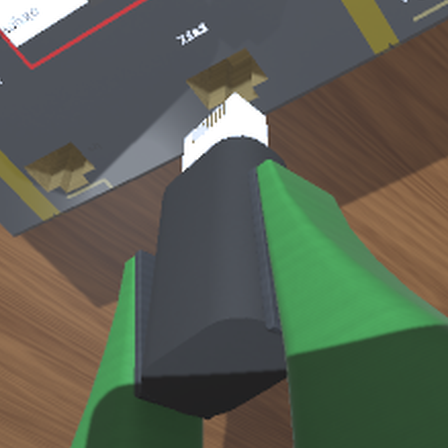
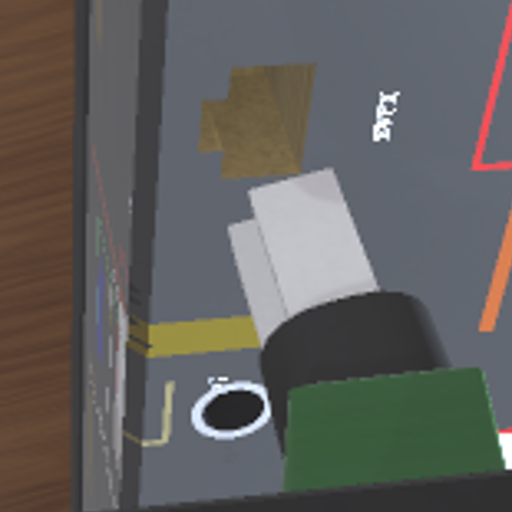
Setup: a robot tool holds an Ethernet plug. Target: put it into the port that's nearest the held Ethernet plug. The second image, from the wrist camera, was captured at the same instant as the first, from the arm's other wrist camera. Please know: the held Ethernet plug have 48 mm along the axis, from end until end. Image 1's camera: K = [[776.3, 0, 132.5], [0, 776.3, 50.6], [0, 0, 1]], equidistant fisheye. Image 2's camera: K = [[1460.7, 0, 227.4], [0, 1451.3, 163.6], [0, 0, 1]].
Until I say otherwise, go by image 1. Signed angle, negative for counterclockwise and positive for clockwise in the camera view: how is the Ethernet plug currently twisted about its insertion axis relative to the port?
-14°

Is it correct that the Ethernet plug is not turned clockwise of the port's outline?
Yes

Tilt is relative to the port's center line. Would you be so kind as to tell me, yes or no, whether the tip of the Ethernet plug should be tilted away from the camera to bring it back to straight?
No

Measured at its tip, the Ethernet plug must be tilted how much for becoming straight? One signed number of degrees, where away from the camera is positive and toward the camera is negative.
-3°

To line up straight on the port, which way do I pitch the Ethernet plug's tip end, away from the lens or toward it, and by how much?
Toward the lens, 3°
